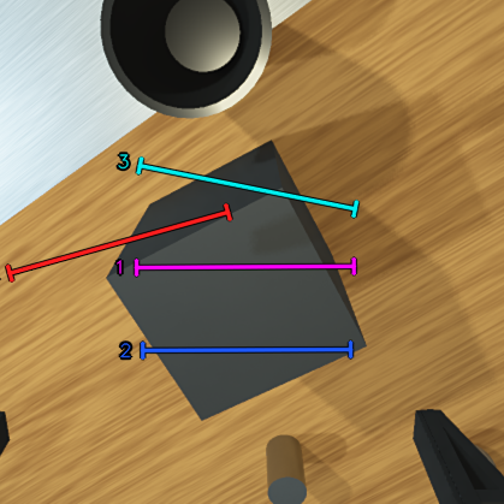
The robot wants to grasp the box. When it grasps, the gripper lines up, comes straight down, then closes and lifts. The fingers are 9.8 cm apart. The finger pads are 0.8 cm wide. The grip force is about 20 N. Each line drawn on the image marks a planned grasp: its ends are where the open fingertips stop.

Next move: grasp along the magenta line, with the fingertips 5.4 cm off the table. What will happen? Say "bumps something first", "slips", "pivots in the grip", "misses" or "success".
success
